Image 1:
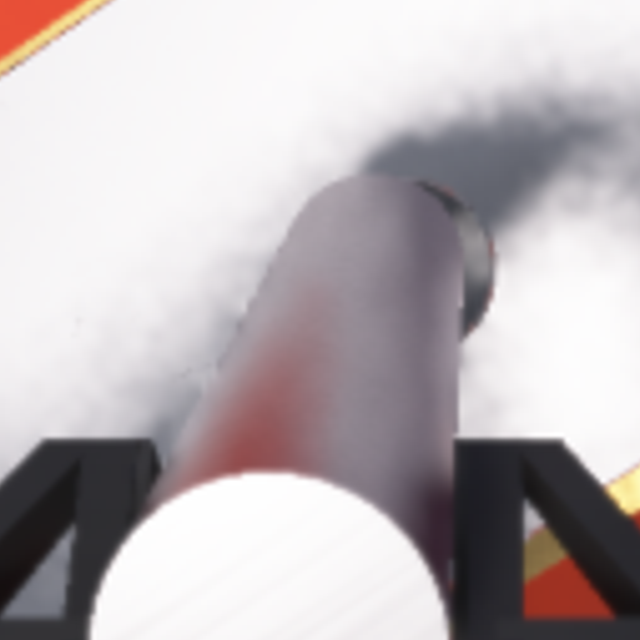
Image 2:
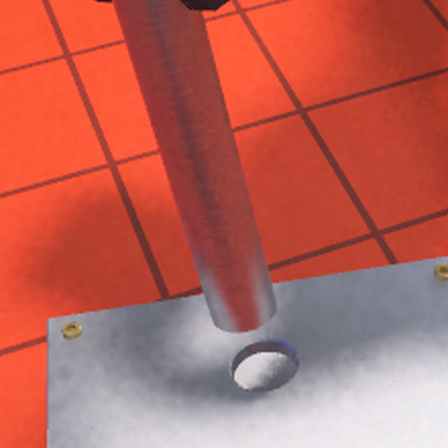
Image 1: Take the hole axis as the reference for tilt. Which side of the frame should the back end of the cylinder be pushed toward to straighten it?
Left

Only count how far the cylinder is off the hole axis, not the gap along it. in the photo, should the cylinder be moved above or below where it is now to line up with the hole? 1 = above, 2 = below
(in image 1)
2

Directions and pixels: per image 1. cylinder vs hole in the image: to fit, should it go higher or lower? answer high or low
low

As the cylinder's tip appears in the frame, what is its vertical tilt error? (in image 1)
Tip tilted up

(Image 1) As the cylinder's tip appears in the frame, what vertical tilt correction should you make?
Tip tilted down

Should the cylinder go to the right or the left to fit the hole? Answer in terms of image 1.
It should go to the left.
